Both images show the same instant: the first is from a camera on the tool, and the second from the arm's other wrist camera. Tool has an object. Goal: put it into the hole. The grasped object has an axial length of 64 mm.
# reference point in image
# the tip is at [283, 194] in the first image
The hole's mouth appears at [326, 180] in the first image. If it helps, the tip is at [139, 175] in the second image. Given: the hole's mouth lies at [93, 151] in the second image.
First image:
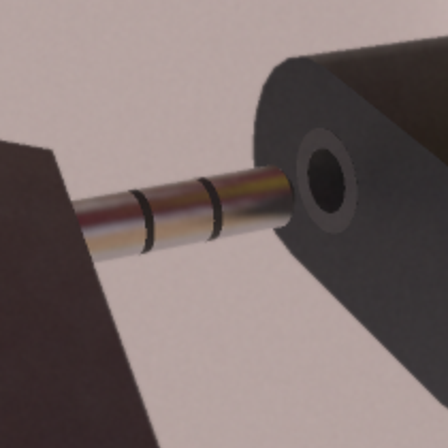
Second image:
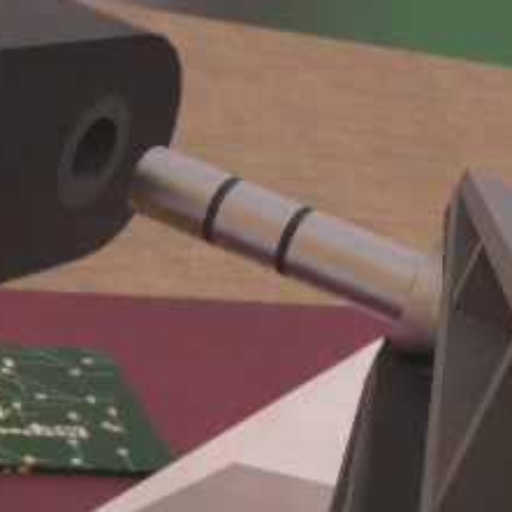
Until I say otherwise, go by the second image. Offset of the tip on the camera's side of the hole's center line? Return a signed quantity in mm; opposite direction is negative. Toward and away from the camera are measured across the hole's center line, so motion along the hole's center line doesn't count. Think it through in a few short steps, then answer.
The second image: tip at [139, 175], hole at [93, 151]
The first image: tip at [283, 194], hole at [326, 180]
Let g be the gap along the axis, d the offset away from the second image's camera, and s the offset downward in the second image
s ≈ 0.3 mm
In the second image it looks 4.7 mm out along the axis: 0.88 g + 0.47 d = 4.7
In the first image it looks 0.6 mm across the axis (down is positive): -0.81 d - 0.58 s = 0.6
Solving: g = 5.9 mm, d = -1.0 mm
=> 1.0
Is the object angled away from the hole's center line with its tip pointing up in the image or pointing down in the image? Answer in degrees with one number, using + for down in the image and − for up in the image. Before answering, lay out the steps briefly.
Tip at [139, 175]
20 mm back along its center line: [328, 254]
If it were straight, that would be at [327, 257]
The difference has a component of 2.4 px up in the image
At about 11.65 px/mm, that's 2.4 / 11.65 = 0.2 mm
Its rear end leans asin(0.2 / 20) = 1° that way, so its tip points down in the image
=> 1
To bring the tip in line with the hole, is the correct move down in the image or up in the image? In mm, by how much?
up, 0.3 mm
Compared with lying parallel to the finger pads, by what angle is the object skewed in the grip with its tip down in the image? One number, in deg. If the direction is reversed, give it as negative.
9
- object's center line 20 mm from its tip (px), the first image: [107, 227]
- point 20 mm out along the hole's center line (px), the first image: [156, 210]
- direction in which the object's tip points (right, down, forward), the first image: [0.92, -0.14, 0.38]
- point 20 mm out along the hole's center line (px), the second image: [276, 230]
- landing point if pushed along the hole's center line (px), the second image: [87, 152]
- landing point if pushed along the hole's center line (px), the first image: [331, 185]
